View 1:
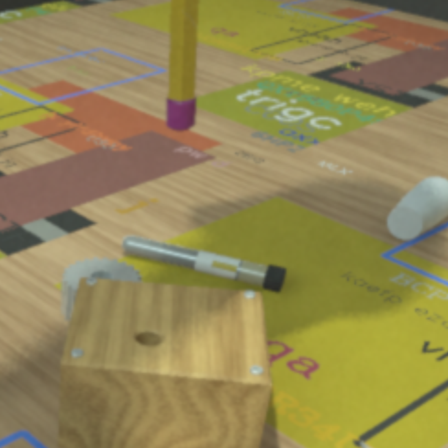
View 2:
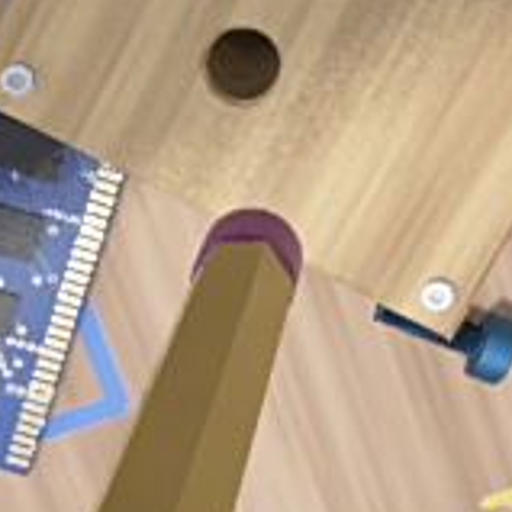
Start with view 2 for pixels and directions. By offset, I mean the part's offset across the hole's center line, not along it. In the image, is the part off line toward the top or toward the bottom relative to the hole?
Toward the bottom

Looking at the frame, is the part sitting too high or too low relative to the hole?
Too low

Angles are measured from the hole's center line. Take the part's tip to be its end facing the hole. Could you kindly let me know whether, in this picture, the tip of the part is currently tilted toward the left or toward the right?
The tip is tilted toward the right.

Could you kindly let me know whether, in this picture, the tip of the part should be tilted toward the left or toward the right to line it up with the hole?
The tip should be tilted toward the left.

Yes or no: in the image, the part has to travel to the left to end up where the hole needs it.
Yes

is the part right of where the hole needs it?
yes
